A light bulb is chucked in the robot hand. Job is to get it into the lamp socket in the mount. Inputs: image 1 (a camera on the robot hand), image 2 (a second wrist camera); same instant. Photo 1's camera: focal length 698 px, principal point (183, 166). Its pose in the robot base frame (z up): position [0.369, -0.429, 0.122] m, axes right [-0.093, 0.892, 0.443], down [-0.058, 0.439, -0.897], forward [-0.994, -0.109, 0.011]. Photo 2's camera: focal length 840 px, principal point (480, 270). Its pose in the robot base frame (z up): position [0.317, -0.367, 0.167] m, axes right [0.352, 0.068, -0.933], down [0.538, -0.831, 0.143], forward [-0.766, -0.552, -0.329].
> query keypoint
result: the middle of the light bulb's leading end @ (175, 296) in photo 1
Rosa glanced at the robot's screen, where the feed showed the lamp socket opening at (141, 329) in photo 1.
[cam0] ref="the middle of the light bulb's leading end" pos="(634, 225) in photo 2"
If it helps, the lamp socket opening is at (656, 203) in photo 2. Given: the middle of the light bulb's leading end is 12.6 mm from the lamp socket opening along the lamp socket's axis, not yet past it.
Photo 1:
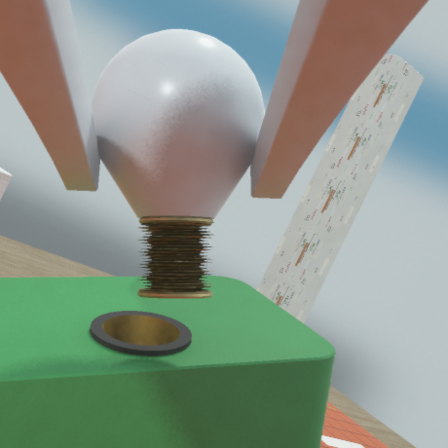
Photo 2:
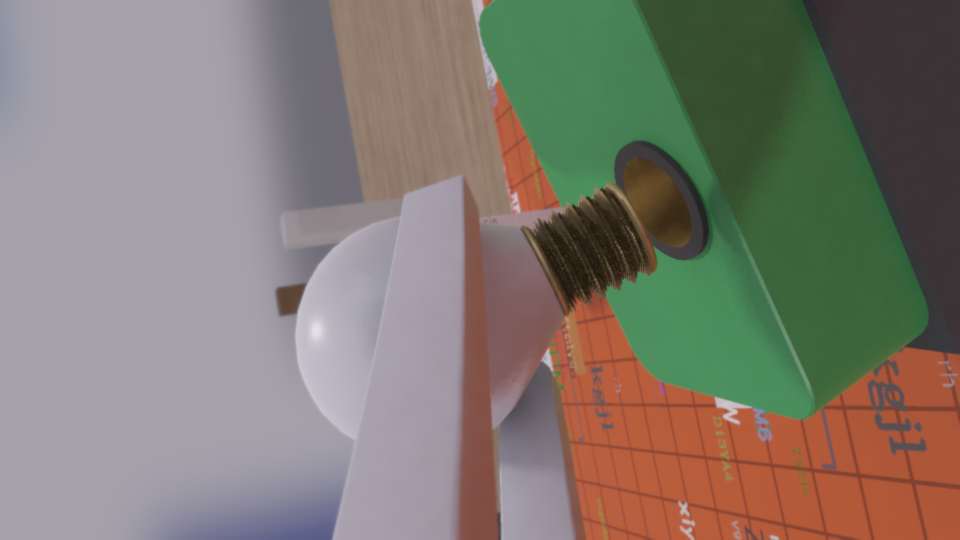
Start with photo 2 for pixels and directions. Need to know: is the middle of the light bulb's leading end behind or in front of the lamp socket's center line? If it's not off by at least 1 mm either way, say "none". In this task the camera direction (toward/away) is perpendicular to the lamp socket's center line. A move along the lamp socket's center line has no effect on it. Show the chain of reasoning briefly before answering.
Photo 2: leading end at (634, 225), lamp socket at (656, 203)
Photo 1: leading end at (175, 296), lamp socket at (141, 329)
Let g be the gap along the axis, d the offset away from photo 2's camera, and s the offset downward in photo 2
s ≈ 1.3 mm
In photo 2 it looks 4.9 mm out along the axis: 0.88 g + 0.48 d = 4.9
In photo 1 it looks 6.4 mm across the axis (right is positive): -0.59 d - 0.81 s = 6.4
Solving: g = 12.5 mm, d = -12.6 mm
So: In front
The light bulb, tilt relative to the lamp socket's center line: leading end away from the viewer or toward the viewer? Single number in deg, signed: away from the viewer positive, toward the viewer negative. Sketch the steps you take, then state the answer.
If it were straight, the light bulb would be seen about 63° from end-on
It's seen about 80° from end-on
Its back end leans 80 - 63 = 17° away from the viewer, so its leading end points toward the viewer
So: -17
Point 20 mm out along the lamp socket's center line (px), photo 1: (151, 246)
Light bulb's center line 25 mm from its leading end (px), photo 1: (176, 181)
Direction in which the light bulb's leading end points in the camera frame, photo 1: [-0.01, 0.99, -0.14]
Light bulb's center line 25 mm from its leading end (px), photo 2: (496, 294)
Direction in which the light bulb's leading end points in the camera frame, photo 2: [0.89, -0.45, -0.01]
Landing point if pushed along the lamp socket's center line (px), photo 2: (692, 189)
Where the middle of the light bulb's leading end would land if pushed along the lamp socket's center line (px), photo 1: (168, 351)
